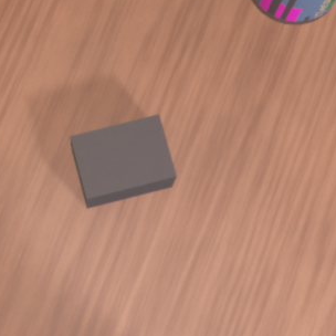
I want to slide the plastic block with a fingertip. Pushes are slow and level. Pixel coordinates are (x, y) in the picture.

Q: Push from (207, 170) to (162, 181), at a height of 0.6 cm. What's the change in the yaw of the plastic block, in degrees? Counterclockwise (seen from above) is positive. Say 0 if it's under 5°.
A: -23
